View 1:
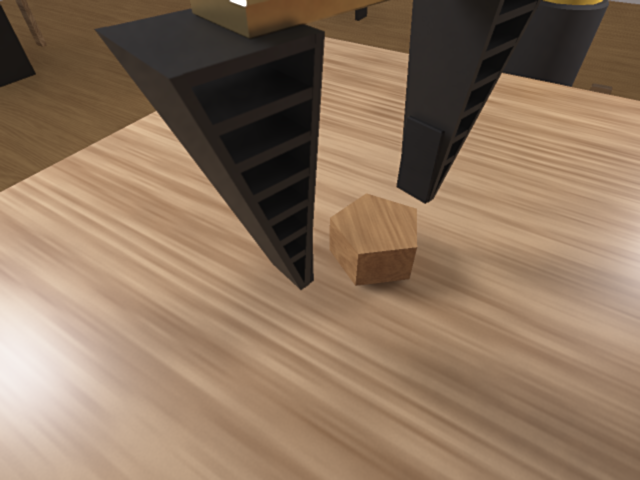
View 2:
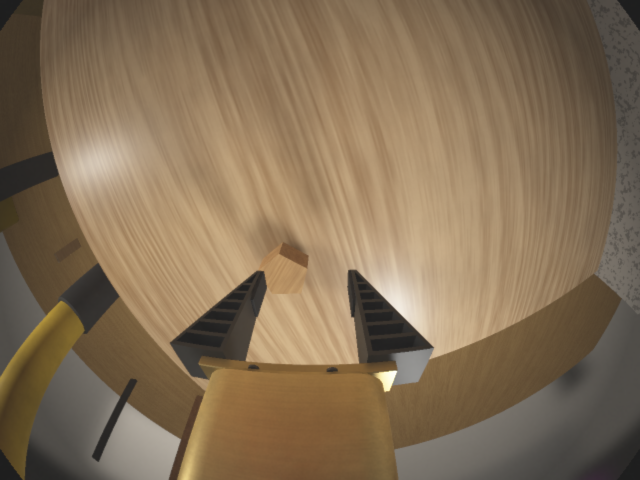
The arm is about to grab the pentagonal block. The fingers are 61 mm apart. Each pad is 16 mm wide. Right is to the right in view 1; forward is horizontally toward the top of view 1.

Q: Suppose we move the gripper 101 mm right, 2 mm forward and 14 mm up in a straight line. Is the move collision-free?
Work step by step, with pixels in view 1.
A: Path of the gripper's tip: [359, 228] to [637, 196]
Height above the table: 35 mm to 49 mm
Nothing is in the way.
Answer: Yes
